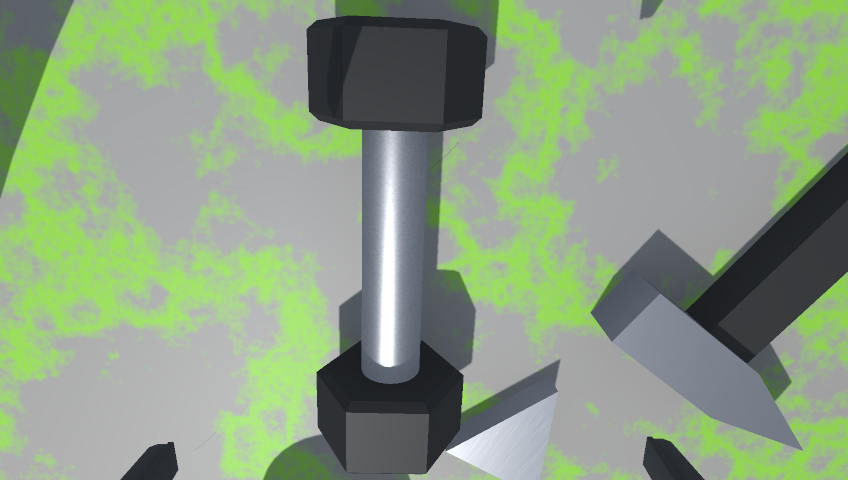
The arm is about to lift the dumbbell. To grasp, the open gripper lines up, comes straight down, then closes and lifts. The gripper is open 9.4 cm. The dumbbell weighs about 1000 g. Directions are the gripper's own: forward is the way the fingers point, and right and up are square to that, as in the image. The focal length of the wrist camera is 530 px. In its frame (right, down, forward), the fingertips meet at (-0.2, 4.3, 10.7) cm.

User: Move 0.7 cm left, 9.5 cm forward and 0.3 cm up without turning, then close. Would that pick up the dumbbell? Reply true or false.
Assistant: false

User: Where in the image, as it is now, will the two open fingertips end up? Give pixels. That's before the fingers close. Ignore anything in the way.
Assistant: (264, 268) and (519, 267)

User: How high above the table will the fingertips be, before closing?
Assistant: 3.7 cm

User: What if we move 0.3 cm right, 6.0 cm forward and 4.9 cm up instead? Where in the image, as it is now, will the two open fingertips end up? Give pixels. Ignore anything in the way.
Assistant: (252, 161) and (588, 161)

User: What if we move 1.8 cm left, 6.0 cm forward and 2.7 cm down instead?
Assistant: (210, 396) and (502, 393)
